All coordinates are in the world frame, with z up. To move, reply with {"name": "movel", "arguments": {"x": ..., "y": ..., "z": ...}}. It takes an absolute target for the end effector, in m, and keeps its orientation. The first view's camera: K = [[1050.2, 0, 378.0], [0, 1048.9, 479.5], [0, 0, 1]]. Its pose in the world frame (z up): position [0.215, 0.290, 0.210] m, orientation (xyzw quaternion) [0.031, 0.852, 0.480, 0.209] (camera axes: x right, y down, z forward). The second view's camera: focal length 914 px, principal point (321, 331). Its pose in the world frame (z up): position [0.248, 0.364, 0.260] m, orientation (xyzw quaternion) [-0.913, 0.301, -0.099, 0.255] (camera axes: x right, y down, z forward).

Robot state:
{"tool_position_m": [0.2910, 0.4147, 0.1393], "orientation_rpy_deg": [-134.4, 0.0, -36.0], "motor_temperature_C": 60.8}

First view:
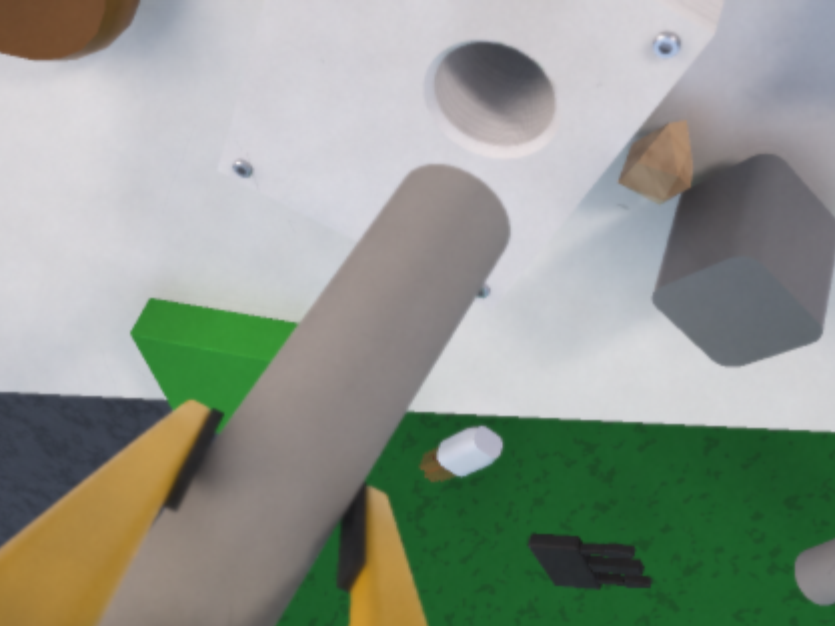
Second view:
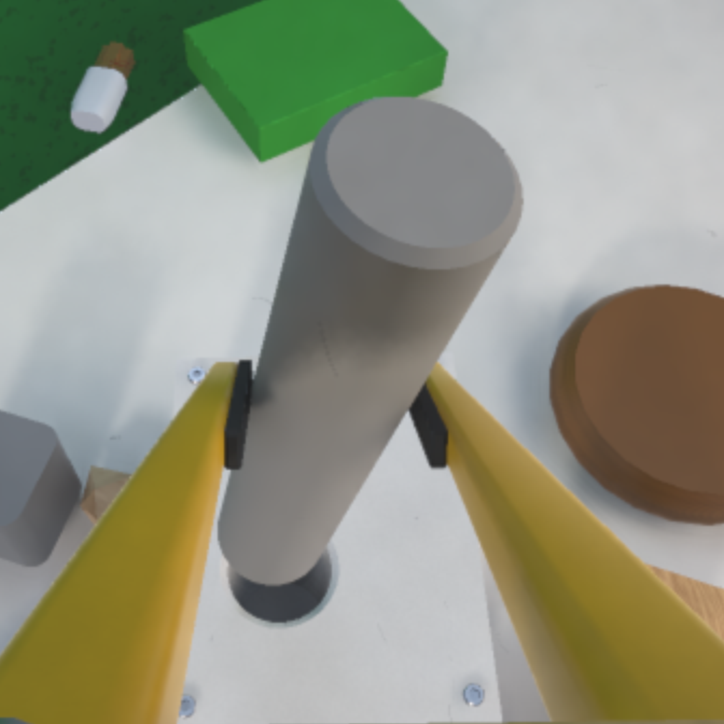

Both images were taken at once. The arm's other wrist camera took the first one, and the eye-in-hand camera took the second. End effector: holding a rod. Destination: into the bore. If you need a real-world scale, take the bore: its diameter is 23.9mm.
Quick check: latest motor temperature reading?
60.8 C
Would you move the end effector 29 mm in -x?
{"name": "movel", "arguments": {"x": 0.2620, "y": 0.4147, "z": 0.1393}}
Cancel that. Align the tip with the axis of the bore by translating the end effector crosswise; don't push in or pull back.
{"name": "movel", "arguments": {"x": 0.2934, "y": 0.4157, "z": 0.1393}}
